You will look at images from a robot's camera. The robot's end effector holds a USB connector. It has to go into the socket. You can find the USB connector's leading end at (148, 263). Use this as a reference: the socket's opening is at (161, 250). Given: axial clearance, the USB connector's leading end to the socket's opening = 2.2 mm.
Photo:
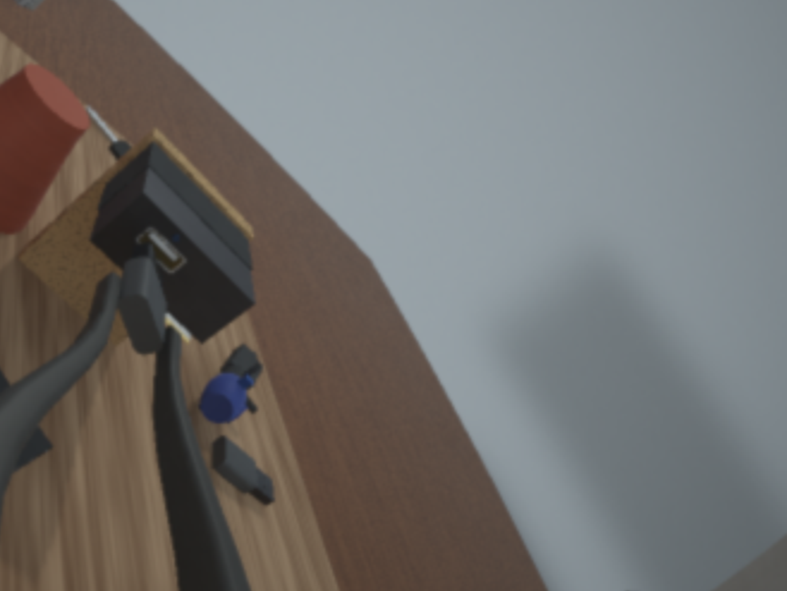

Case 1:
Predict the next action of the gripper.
Turn the USB connector 27° counterclockwise, as seen from its back end. Shift the USB connector 2.7 mm right and 3.0 mm toward the camera. Then slide it straight in.
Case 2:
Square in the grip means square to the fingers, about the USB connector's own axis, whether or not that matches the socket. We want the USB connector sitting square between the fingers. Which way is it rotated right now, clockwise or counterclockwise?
Right now it's rotated clockwise, by 27°.
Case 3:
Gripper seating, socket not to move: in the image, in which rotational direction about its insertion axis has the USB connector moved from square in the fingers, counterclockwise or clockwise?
Clockwise
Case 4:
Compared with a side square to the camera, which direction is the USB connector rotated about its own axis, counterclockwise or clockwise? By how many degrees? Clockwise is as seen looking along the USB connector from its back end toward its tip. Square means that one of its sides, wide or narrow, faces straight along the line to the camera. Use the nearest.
Counterclockwise, 24°
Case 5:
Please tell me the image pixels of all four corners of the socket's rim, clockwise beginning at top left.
(137, 240), (151, 228), (184, 260), (170, 271)
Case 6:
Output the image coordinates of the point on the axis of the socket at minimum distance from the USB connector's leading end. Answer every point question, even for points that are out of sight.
(160, 254)
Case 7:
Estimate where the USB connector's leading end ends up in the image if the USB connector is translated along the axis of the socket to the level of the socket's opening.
(149, 259)
